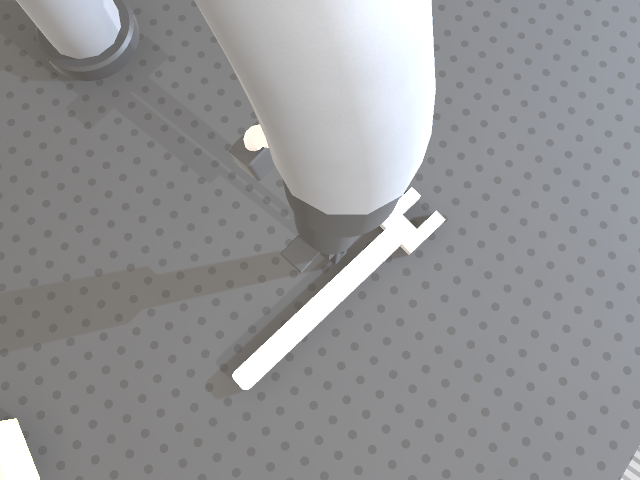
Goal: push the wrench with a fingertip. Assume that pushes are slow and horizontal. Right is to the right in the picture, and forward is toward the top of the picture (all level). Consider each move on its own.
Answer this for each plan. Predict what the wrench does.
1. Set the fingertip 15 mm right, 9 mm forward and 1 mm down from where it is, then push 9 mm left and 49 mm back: It slides along with almost no turn.
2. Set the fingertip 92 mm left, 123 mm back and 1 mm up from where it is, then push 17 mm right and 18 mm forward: It slides along with almost no turn.
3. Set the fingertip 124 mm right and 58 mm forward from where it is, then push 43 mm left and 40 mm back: It slides along with almost no turn.
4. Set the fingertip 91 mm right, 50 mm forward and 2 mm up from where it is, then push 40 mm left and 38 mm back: It slides along with almost no turn.
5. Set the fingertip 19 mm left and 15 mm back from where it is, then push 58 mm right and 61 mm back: It slides, and turns counterclockwise by about 35° (seen from above).
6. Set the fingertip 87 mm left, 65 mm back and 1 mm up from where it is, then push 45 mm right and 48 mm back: It slides, and turns counterclockwise by about 15° (seen from above).
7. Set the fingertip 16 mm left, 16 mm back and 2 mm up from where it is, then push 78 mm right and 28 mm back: It slides along with almost no turn.
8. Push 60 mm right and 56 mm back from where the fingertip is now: It slides, and turns clockwise by about 30° (seen from above).
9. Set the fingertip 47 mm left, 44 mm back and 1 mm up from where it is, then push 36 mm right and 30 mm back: It slides, and turns counterclockwise by about 20° (seen from above).
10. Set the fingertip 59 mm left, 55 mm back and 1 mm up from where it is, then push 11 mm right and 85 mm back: It slides, and turns counterclockwise by about 20° (seen from above).
